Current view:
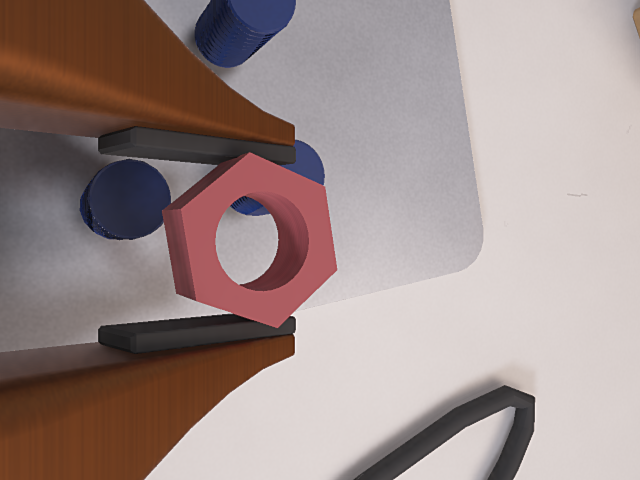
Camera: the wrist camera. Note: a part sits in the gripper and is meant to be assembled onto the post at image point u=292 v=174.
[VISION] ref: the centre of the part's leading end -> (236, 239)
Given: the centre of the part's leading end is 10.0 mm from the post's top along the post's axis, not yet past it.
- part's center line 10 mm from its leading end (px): (263, 241)
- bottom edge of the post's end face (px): (298, 209)
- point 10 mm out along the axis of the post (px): (317, 168)
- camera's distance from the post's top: 10.4 cm
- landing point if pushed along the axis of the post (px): (218, 239)
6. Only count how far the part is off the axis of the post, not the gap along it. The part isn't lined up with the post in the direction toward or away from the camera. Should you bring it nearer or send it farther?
Farther
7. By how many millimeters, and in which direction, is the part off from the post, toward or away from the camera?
13.7 mm toward the camera
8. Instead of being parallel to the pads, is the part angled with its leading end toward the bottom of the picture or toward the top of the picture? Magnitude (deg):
up, 1°
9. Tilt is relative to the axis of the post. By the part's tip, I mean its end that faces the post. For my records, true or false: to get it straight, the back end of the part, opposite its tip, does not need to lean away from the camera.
True
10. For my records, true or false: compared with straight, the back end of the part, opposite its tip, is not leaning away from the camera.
False
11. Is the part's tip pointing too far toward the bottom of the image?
No
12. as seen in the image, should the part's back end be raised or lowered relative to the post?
it should be raised.
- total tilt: 3°
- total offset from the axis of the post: 16.0 mm
